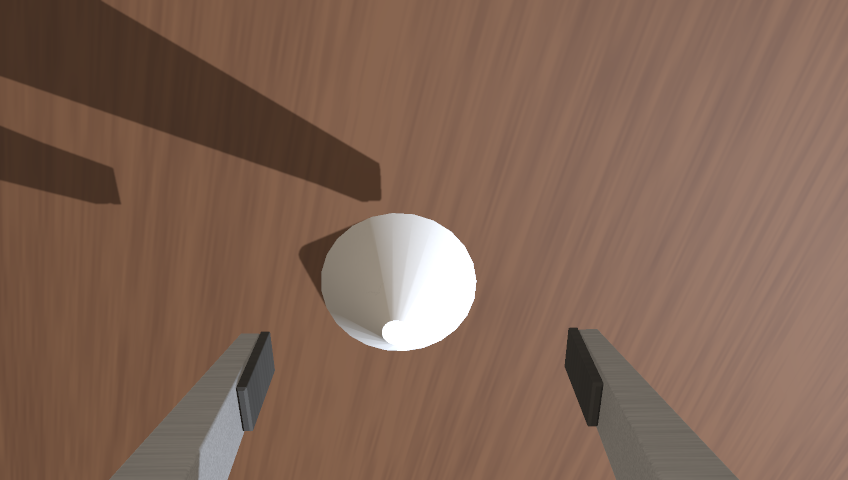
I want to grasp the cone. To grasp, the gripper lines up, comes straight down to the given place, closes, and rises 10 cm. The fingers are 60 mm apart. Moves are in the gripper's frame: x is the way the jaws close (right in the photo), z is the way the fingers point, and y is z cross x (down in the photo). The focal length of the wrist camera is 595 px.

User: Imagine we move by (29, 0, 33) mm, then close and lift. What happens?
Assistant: A finger hits the cone on the way in.

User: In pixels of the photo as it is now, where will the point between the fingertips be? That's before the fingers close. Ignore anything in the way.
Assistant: (531, 275)

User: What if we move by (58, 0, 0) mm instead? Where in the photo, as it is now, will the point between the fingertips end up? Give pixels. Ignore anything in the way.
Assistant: (700, 344)

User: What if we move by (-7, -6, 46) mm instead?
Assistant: (391, 233)
